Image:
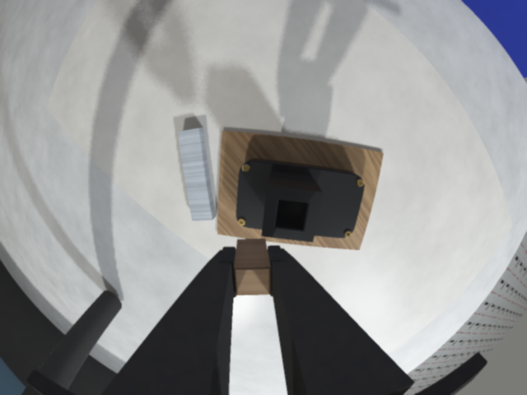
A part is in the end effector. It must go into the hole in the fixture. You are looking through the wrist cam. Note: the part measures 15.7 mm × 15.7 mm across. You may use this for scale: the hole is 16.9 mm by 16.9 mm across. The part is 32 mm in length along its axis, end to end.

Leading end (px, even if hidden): [251, 250]
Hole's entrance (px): [291, 215]
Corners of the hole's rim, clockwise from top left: [278, 199], [308, 203], [303, 230], [274, 226]
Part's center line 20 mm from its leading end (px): [252, 268]
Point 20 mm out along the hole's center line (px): [293, 231]
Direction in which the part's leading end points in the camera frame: [-0.05, -0.21, 0.98]
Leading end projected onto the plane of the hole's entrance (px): [253, 243]
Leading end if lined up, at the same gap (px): [292, 221]
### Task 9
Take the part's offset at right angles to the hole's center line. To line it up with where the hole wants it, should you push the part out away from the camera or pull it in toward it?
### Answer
Pull in
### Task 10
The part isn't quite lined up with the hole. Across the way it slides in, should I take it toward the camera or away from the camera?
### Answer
toward
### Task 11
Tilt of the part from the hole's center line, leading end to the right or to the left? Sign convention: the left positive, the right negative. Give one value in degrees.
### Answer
8
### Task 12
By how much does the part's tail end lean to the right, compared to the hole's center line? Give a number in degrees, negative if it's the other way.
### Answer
8
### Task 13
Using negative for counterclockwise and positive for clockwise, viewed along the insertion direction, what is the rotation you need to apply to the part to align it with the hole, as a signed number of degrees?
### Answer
+6°
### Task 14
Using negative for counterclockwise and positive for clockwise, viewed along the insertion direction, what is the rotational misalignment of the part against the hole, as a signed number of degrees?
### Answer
-6°
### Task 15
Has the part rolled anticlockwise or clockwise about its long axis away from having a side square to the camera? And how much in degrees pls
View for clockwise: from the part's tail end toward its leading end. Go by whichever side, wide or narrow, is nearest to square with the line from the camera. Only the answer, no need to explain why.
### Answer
0°
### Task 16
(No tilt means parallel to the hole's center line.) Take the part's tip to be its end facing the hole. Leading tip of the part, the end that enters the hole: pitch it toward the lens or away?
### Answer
Toward the lens
